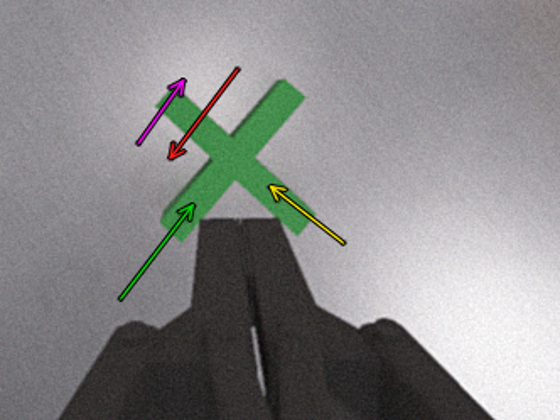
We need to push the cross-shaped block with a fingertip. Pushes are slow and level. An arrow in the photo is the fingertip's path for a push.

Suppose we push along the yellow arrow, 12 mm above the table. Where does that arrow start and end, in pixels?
From [343, 243] to [270, 186]

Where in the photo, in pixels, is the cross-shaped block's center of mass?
[232, 156]

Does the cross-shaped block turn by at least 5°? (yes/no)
no
